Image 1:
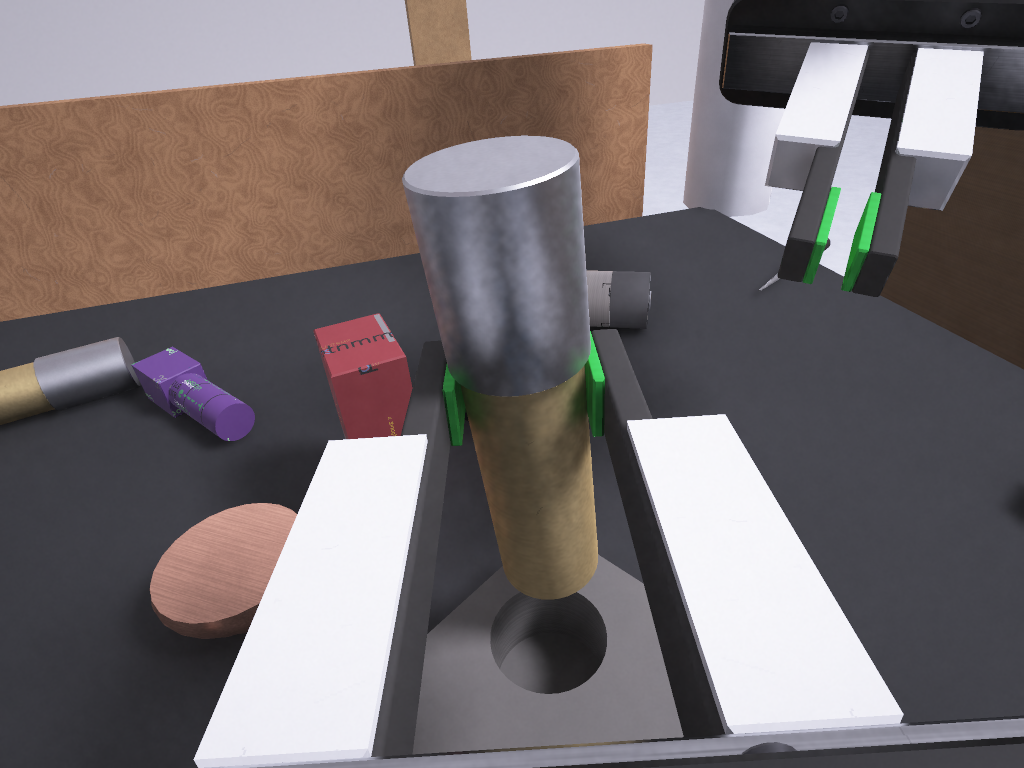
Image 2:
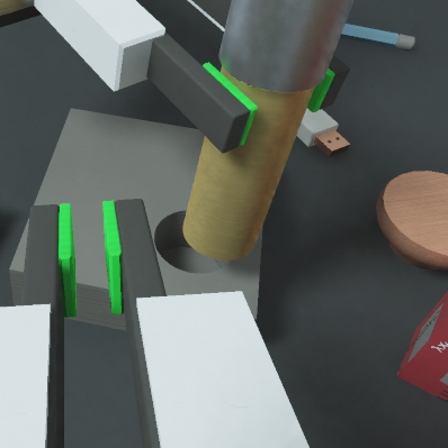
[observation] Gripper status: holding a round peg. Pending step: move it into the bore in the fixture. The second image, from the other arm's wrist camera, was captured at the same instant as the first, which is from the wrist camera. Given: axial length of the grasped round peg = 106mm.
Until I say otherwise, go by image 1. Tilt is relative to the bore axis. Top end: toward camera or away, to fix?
away
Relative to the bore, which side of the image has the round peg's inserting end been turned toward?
Right
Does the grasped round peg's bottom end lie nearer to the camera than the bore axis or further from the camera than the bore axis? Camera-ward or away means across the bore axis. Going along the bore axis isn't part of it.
further
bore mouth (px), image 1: (548, 635)
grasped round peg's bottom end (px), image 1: (550, 556)
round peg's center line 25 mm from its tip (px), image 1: (540, 494)
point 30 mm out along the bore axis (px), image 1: (544, 563)
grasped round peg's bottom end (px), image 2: (219, 233)
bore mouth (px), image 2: (194, 240)
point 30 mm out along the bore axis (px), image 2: (208, 186)
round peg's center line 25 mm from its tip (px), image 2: (235, 180)
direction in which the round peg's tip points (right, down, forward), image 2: [-0.06, 0.68, 0.73]
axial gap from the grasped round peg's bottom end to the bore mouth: 18 mm
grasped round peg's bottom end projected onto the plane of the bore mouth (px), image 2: (210, 263)
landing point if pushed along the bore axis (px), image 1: (551, 596)
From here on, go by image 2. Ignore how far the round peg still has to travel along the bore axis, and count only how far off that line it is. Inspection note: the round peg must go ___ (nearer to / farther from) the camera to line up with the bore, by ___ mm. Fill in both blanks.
Farther from, 9 mm
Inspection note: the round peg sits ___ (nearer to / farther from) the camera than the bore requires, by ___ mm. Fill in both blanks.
Nearer to, 9 mm
